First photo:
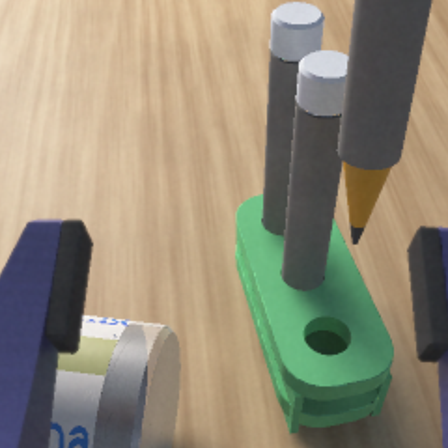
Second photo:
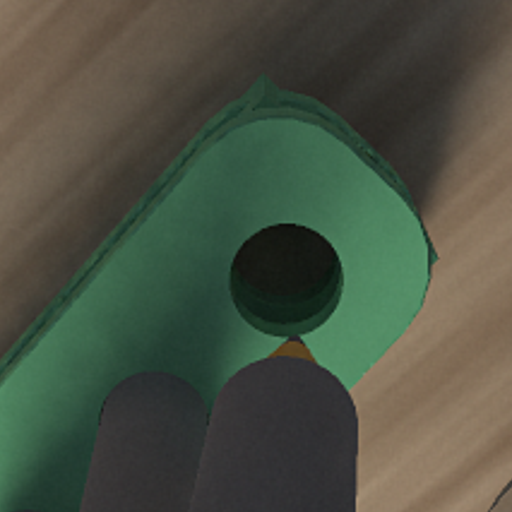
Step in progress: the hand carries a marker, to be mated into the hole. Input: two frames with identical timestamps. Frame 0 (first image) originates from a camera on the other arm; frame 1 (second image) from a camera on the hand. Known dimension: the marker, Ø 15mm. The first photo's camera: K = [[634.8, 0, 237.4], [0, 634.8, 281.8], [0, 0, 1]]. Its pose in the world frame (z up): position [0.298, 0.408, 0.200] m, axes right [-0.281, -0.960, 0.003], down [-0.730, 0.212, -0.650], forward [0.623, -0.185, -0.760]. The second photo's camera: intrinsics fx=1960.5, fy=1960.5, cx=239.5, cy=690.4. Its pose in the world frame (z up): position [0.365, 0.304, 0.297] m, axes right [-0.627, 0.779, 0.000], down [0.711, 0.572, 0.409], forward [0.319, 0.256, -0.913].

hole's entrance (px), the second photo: [286, 281]
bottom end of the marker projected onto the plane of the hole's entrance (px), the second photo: [286, 260]
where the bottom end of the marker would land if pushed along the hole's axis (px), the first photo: [335, 339]
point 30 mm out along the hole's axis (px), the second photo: [291, 335]
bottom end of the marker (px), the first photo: [354, 243]
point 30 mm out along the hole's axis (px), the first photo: [338, 274]
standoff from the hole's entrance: 45 mm
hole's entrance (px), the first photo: [327, 335]
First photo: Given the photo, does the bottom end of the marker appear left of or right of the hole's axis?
right
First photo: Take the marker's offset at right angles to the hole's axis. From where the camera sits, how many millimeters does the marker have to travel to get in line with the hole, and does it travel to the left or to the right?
3 mm, to the left
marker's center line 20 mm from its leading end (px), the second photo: [287, 399]
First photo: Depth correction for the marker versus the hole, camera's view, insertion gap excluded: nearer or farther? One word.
farther
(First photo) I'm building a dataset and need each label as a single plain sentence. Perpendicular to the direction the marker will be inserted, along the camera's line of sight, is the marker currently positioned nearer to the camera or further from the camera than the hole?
It is positioned nearer to the camera.
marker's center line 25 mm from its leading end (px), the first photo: [367, 164]
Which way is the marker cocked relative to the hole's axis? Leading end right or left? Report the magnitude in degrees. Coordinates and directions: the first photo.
2° right
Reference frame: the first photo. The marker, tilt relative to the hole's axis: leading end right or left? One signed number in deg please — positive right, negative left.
2
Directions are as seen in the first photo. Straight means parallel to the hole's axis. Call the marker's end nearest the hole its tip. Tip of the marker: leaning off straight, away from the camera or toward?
Toward
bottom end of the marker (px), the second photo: [295, 341]
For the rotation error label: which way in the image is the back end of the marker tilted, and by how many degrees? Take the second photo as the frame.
Left, 4°
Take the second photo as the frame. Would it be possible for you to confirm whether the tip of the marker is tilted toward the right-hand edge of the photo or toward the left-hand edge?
It is tilted toward the right-hand edge.
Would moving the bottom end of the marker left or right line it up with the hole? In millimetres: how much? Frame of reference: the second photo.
0 mm
